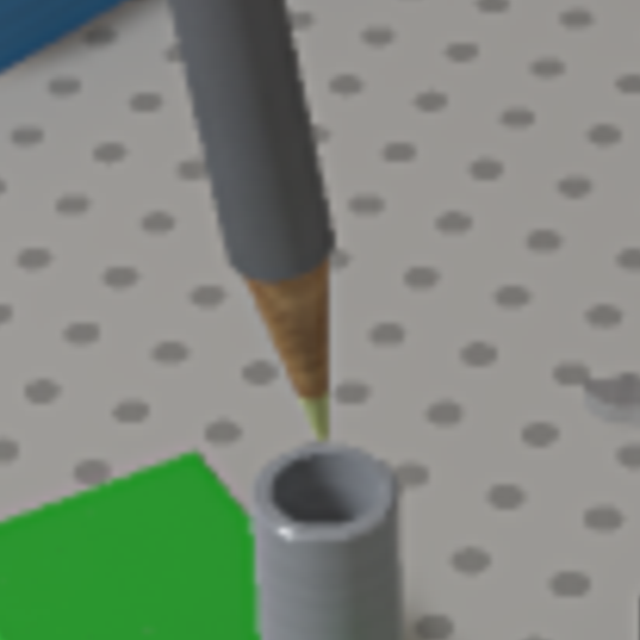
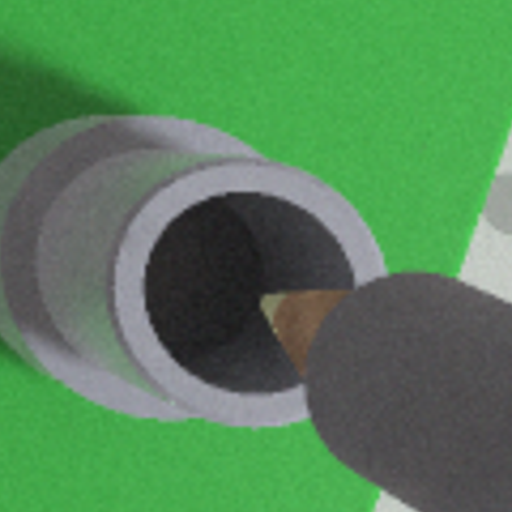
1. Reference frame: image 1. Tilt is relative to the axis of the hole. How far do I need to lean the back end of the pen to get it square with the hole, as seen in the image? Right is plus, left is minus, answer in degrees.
7°
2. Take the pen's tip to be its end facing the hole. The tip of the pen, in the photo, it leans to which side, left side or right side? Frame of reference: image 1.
right
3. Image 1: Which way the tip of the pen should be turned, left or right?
It should be turned to the left.
